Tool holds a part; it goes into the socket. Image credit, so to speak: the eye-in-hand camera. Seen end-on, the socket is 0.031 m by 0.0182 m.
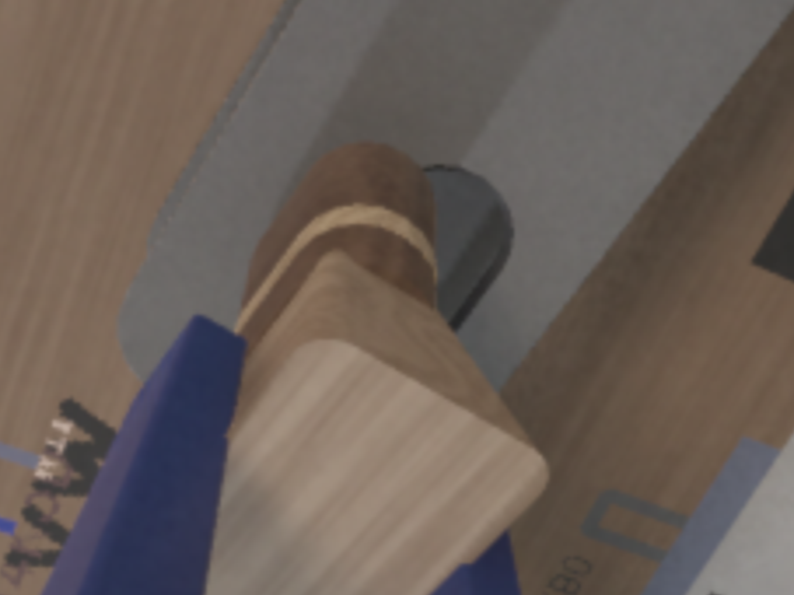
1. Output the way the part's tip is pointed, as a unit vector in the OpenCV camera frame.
[-0.02, -0.60, 0.80]
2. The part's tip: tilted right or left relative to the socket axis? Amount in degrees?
3.2° right
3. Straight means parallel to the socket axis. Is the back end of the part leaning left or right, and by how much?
Left, 3.2°
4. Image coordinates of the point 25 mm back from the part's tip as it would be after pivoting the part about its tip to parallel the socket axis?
(340, 310)
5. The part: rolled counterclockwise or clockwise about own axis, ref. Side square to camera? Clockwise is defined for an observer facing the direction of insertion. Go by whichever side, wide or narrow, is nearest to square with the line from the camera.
Clockwise
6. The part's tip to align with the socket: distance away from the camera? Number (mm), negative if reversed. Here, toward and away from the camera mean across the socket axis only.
7.2
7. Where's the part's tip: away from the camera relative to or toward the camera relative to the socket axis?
Toward
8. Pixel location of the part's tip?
(341, 233)
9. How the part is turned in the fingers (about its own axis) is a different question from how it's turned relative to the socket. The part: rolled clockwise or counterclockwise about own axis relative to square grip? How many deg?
0.0°
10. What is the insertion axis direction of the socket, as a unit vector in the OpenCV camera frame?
[-0.08, -0.48, 0.87]
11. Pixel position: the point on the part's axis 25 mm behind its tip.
(330, 336)
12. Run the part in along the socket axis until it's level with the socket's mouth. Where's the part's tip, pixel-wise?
(341, 227)
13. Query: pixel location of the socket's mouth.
(414, 273)
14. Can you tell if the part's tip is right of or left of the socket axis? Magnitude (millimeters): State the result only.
9.7 mm left
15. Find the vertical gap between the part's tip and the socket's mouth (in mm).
2.3
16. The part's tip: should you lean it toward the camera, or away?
away
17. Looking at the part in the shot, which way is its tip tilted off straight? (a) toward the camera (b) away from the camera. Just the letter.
a
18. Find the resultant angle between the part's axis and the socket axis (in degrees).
8.5
